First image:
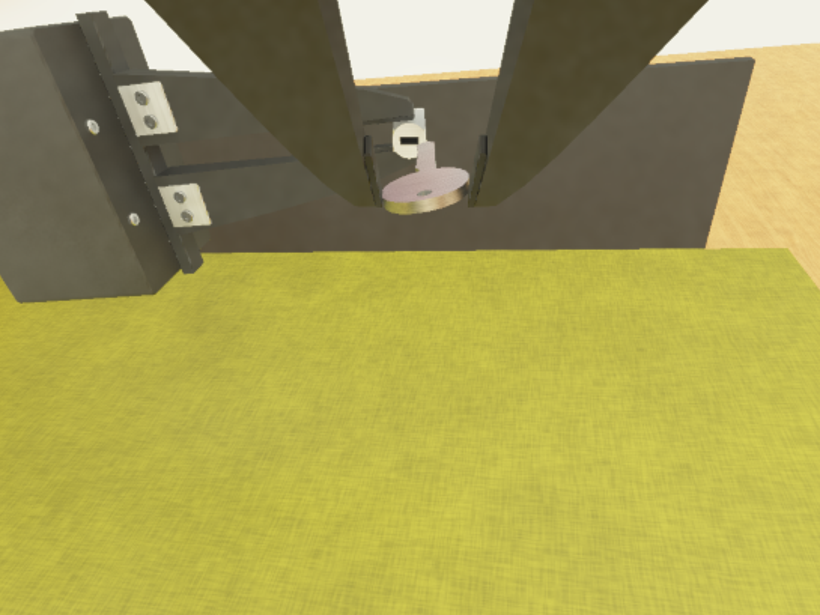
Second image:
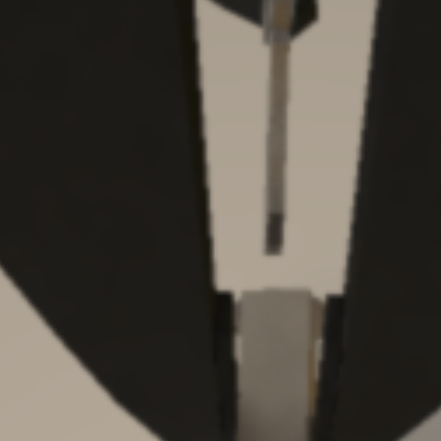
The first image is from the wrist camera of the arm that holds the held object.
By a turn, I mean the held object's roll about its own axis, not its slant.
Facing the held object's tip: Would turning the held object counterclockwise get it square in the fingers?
Yes
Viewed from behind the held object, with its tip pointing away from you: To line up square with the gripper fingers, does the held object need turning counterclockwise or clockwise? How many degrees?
11 deg clockwise
